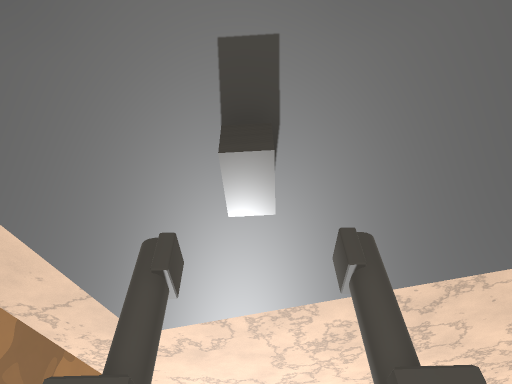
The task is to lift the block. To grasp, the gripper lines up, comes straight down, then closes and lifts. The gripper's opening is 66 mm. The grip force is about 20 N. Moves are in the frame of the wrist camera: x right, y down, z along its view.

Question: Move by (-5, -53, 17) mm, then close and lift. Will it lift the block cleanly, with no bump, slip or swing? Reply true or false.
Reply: true
